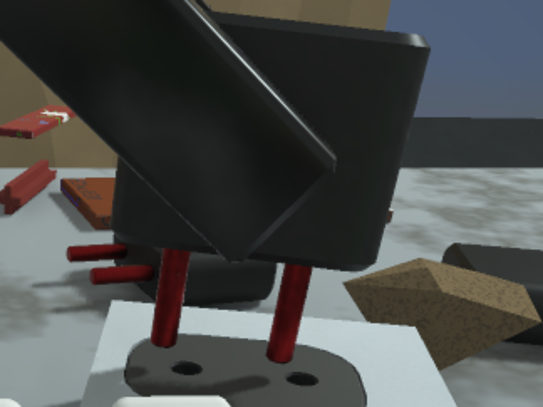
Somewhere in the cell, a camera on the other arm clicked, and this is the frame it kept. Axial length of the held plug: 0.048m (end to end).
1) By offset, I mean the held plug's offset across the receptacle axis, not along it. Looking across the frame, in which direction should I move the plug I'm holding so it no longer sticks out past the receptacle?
To the right.

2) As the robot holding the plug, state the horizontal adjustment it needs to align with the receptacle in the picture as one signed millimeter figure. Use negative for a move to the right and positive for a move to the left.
-4 mm

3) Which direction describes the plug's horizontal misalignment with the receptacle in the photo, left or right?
Left

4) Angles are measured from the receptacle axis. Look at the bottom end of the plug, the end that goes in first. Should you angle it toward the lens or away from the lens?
away

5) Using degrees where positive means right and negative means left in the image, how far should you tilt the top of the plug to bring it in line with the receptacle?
-2°

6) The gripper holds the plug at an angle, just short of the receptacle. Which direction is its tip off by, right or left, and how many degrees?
Left, 2 degrees

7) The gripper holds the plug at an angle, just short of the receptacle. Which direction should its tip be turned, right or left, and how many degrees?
Right, 2 degrees
